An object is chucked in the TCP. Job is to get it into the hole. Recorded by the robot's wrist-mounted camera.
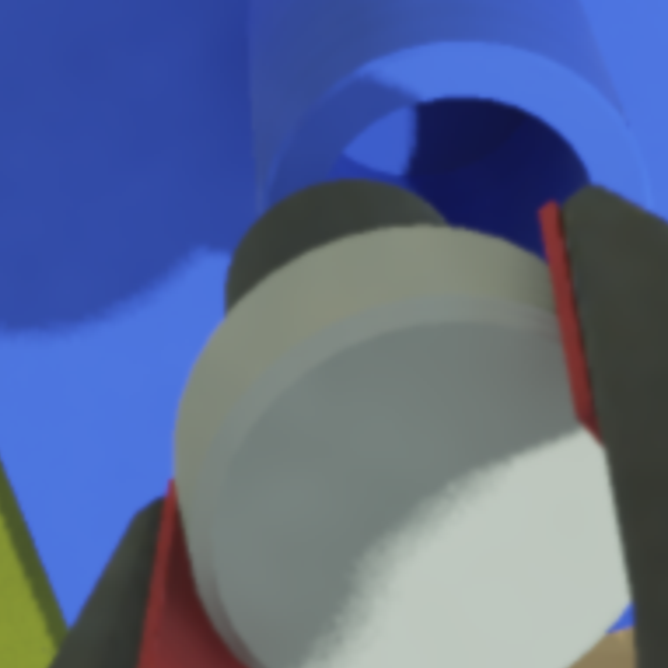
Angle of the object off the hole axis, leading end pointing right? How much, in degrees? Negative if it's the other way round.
-7
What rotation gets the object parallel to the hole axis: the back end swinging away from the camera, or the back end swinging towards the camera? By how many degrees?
Away, 1 degree
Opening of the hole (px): [456, 226]
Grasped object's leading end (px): [344, 291]
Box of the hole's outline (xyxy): [315, 96, 597, 351]
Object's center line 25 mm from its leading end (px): [428, 505]
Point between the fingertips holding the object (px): [400, 392]
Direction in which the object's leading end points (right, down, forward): [-0.18, -0.31, 0.93]
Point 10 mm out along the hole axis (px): [473, 303]
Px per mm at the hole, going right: 15.8
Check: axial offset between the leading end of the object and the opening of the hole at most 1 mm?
No
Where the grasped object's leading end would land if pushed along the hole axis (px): [337, 238]
